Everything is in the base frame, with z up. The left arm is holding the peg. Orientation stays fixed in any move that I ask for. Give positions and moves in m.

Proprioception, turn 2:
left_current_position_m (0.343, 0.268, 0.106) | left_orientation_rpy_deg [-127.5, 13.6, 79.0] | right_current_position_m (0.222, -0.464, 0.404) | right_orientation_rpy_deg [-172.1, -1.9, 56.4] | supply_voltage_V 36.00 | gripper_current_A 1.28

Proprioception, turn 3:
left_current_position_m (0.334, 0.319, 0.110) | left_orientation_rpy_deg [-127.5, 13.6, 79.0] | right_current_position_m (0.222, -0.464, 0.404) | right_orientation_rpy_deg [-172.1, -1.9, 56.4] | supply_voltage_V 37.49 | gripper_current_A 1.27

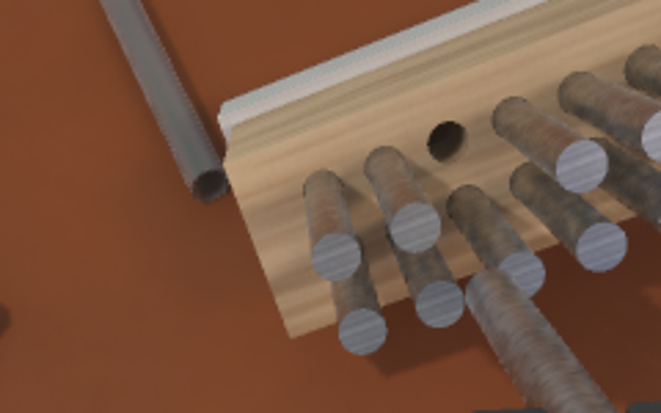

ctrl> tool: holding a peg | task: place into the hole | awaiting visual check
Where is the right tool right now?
(0.222, -0.464, 0.404)
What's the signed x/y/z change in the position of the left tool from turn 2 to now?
(-0.009, 0.051, 0.004)
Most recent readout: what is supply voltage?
37.49 V
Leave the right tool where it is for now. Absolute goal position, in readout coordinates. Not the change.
(0.222, -0.464, 0.404)
